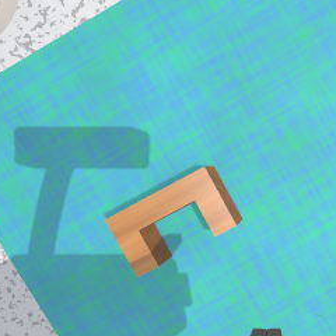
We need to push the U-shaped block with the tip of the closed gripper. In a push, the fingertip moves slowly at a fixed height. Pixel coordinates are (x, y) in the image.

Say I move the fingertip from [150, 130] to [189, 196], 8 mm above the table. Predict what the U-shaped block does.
It slides, and turns clockwise by about 25° (seen from above).
